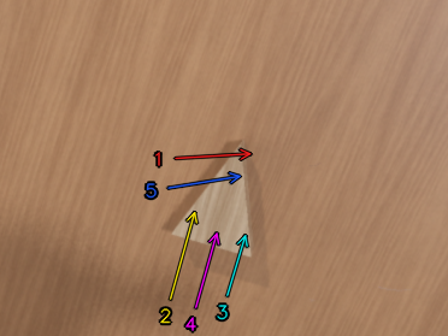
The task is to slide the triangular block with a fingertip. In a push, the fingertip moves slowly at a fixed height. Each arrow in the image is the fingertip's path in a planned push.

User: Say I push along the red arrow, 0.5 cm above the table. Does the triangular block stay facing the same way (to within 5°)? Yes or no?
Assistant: No
